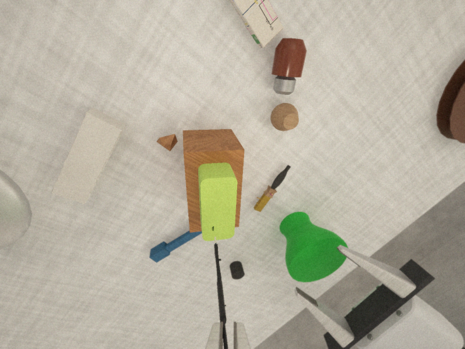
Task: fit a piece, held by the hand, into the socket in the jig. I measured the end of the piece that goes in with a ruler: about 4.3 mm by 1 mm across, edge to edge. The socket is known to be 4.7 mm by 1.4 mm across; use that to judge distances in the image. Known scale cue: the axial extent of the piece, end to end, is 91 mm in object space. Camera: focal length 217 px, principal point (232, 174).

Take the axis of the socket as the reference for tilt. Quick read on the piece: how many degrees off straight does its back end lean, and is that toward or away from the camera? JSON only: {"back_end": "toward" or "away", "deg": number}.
{"back_end": "toward", "deg": 11.1}

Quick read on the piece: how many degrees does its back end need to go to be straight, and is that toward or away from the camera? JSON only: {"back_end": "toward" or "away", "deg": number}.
{"back_end": "away", "deg": 11.1}

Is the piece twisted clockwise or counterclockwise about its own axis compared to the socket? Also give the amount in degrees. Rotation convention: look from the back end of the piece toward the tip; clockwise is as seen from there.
Hard to tell from this view: somewhere between 8.0° clockwise and 47.0° counterclockwise. A closer look or another angle would help.

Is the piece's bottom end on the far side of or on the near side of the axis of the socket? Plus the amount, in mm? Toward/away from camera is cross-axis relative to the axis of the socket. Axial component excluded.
1.7 mm to the near side

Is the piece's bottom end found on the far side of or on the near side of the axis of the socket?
Near side

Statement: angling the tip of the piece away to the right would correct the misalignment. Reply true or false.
false

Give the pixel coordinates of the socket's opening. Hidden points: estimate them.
(212, 228)

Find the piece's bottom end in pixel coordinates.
(215, 238)

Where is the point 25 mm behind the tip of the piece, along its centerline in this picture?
(217, 263)

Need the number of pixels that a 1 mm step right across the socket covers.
1.3

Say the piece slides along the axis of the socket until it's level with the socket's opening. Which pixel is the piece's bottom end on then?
(212, 227)
